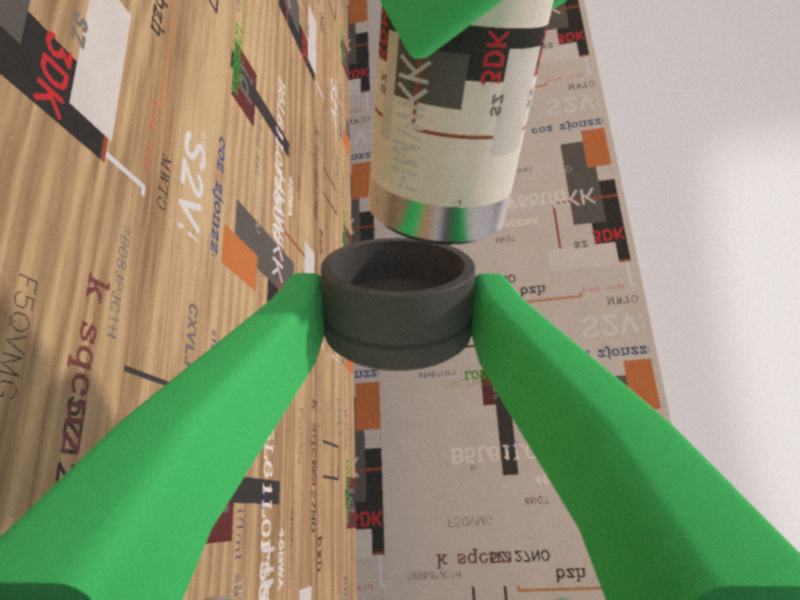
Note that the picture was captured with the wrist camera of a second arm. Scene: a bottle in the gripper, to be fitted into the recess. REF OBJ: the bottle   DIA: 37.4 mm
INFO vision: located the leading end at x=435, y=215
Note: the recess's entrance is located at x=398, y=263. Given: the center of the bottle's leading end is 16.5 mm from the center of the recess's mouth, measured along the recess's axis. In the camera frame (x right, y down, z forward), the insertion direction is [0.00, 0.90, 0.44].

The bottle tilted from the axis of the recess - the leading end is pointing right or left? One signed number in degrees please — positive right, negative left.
-5.6
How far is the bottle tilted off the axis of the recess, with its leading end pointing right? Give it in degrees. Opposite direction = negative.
-5.6
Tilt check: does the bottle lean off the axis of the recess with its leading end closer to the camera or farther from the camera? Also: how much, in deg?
Farther, 8.1 degrees
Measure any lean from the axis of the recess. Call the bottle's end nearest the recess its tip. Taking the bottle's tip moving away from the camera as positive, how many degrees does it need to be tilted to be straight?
-8.1°
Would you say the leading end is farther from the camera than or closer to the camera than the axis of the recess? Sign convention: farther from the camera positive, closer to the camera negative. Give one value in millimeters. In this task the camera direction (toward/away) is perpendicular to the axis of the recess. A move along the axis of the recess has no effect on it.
-5.1
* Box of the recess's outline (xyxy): [331, 240, 464, 291]
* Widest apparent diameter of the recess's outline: 133 px
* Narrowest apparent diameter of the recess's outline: 51 px
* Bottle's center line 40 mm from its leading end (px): x=457, y=61
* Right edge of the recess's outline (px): x=464, y=264
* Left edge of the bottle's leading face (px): x=375, y=208
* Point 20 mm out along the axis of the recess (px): x=398, y=197
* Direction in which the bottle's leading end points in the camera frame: [-0.10, 0.82, 0.56]
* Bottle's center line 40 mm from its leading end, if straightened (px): x=440, y=56
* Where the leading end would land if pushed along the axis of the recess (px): x=433, y=270
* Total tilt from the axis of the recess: 9.8 degrees
